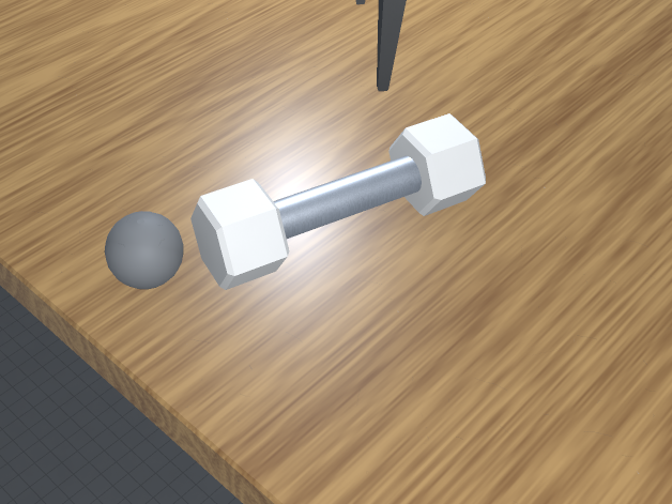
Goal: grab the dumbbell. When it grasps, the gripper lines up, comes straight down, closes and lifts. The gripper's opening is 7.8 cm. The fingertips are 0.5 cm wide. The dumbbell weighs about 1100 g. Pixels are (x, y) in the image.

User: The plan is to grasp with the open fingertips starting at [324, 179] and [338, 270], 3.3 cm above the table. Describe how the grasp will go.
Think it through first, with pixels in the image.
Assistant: Way in: clear.
The fingers overlap it by 0.5 cm from their tips.
They meet a corner or a slope.
That's too steep for friction to hold.
Answer: It slips out of the fingers as they lift.
